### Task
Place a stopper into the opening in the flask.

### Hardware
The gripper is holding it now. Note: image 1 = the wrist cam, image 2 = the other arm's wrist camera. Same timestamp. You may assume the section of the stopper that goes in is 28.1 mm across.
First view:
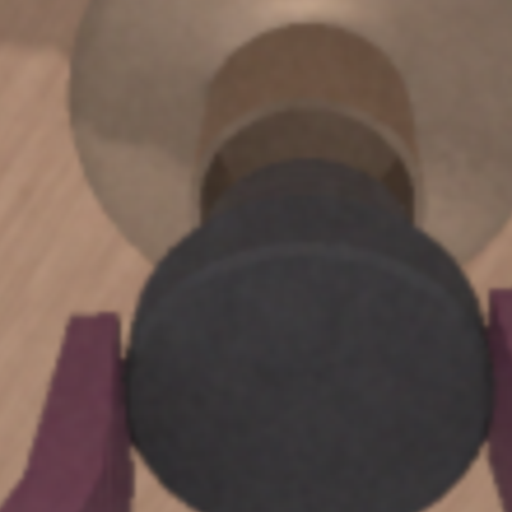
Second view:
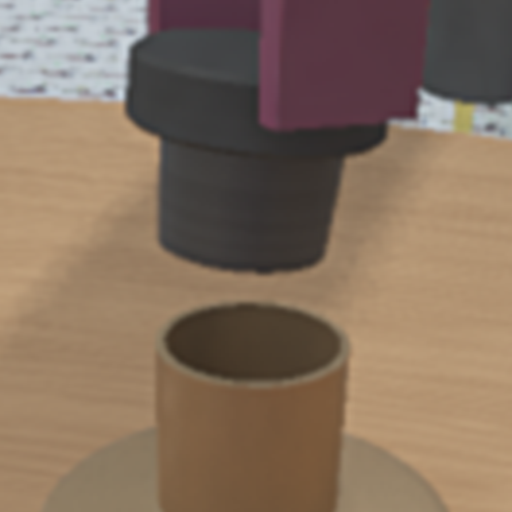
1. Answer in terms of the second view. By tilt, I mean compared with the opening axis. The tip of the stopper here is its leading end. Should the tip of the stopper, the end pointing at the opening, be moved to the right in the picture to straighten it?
Yes
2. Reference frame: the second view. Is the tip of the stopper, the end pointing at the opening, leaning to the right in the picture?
No
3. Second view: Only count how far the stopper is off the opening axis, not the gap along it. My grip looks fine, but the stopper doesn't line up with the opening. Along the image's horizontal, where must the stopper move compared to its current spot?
To the right of it.
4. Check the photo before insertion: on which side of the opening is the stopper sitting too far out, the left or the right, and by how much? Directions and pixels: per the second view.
The left, 2.2 mm
